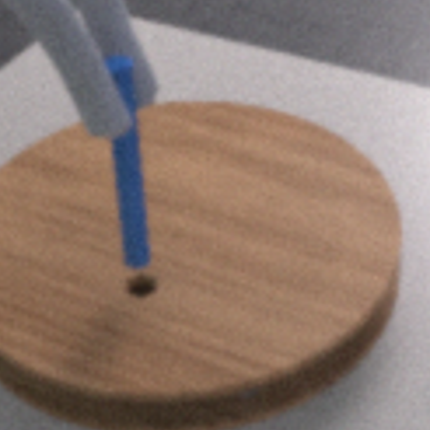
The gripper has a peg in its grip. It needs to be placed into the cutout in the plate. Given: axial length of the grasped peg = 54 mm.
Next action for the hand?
Twist the peg 6° clockwise, as seen from its top. Then push it straight in.
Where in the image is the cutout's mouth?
(140, 285)
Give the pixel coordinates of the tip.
(137, 261)
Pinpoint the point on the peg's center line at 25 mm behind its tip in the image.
(128, 175)
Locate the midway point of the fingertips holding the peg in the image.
(128, 117)
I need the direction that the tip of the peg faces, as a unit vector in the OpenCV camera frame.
[0.03, 0.83, 0.56]
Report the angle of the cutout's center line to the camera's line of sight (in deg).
48
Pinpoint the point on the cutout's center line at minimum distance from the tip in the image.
(137, 261)
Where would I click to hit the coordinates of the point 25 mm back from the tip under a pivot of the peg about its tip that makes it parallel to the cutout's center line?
(126, 176)
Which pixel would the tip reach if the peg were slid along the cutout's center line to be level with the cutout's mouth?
(141, 285)
